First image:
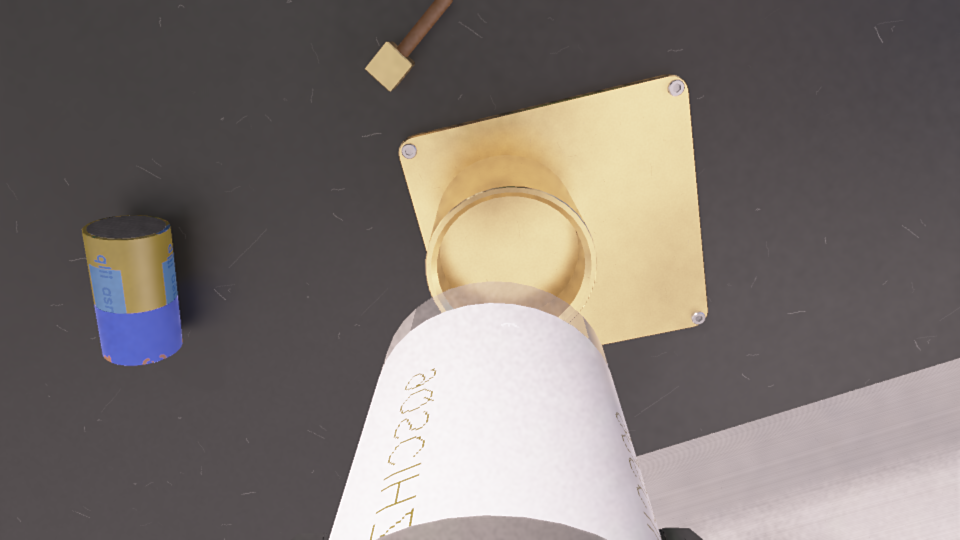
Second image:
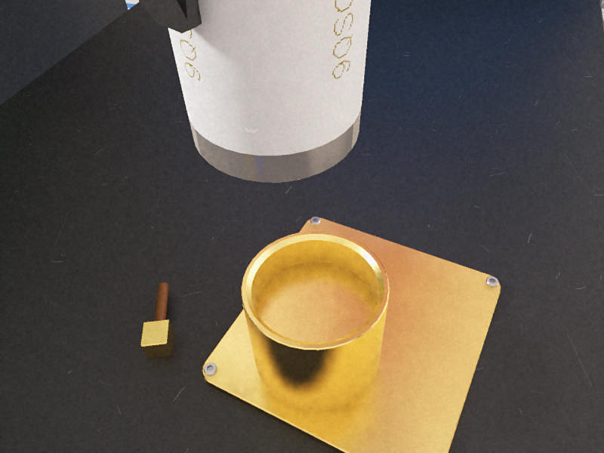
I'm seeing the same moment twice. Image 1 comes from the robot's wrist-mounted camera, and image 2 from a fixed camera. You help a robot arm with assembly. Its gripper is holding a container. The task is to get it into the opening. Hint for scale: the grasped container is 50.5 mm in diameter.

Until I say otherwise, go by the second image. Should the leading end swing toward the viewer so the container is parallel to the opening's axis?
yes
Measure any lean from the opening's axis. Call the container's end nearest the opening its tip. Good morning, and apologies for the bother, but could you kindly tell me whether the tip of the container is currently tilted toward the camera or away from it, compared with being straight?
Away
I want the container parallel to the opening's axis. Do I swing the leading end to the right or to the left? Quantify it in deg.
1.3° right
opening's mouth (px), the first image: [511, 270]
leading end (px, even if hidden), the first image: [495, 374]
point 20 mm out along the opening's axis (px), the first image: [513, 293]
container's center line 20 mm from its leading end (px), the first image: [495, 434]
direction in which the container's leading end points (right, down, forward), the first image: [0.03, -0.43, 0.90]
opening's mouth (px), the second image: [314, 283]
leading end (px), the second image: [276, 130]
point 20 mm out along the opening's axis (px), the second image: [313, 252]
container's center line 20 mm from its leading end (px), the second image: [272, 72]
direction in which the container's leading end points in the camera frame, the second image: [0.02, 0.65, 0.76]
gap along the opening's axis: 78.8 mm
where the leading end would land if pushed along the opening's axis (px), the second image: [290, 286]
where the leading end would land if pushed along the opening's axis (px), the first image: [491, 252]
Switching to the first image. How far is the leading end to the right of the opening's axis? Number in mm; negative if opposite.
-6.7
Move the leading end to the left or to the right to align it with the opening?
right
